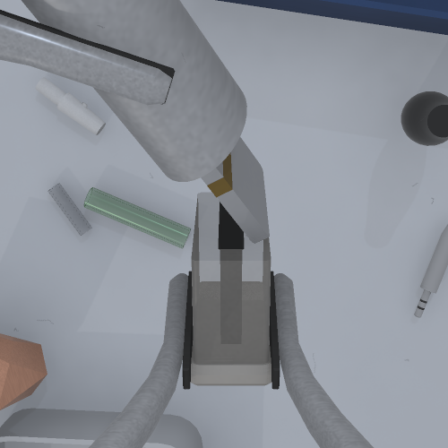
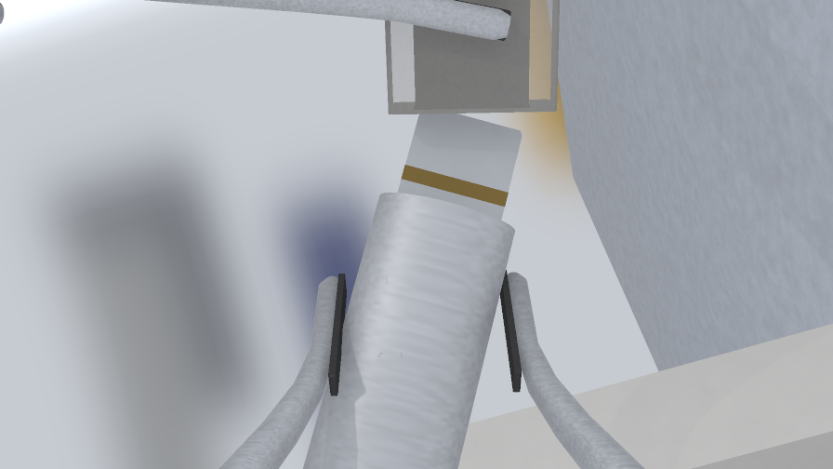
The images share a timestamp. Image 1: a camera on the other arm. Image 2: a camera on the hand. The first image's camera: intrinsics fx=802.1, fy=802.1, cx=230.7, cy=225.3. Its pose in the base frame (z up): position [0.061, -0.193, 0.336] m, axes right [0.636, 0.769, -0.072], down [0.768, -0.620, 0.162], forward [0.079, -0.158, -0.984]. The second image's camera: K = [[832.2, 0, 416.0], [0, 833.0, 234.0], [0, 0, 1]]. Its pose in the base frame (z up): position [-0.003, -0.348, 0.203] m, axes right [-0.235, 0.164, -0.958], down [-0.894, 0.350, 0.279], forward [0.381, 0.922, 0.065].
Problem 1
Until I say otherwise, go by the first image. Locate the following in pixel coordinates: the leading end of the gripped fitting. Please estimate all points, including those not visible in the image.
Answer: [259, 205]

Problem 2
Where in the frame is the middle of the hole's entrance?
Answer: [231, 223]

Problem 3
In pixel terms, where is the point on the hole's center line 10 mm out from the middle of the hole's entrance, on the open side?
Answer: [231, 170]

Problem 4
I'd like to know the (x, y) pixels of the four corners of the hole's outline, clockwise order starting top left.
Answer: [221, 201], [240, 201], [242, 248], [220, 248]

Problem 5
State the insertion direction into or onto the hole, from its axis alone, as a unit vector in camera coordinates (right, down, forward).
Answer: [0.00, 0.91, 0.41]

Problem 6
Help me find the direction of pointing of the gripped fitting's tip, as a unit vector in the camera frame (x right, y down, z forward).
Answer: [0.51, 0.64, 0.57]

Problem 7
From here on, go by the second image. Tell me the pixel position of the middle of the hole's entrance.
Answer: [471, 106]

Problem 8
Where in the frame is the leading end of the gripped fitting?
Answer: [471, 120]

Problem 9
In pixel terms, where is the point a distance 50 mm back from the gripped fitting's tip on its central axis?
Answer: [403, 381]

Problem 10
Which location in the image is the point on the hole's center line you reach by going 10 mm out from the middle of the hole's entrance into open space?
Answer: [472, 160]

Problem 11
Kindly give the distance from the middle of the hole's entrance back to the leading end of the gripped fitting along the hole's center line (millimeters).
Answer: 3.4 mm

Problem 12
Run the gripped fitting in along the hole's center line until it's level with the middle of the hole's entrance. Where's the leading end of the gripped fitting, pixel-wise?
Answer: [471, 102]

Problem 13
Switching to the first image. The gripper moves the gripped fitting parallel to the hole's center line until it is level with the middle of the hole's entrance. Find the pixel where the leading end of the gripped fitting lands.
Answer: [258, 223]

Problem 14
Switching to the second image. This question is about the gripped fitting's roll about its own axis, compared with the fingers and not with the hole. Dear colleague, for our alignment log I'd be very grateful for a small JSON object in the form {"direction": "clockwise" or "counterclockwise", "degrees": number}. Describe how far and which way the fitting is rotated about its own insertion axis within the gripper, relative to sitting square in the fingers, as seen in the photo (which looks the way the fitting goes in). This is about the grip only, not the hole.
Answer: {"direction": "clockwise", "degrees": 4}

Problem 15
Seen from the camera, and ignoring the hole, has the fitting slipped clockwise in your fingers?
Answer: Yes

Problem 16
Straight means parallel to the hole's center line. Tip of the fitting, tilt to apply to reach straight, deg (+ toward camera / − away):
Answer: 32°

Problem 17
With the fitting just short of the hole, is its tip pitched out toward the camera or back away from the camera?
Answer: Back away from the camera

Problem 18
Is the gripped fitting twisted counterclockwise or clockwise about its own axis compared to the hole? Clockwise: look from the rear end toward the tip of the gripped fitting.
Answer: Clockwise

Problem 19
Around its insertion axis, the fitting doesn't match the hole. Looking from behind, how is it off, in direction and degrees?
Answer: Clockwise by 3°

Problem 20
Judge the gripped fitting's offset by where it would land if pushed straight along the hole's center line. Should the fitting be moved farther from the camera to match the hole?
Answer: No

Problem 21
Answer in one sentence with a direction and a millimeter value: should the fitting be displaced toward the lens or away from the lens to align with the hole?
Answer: It should be displaced 4.9 mm toward the lens.
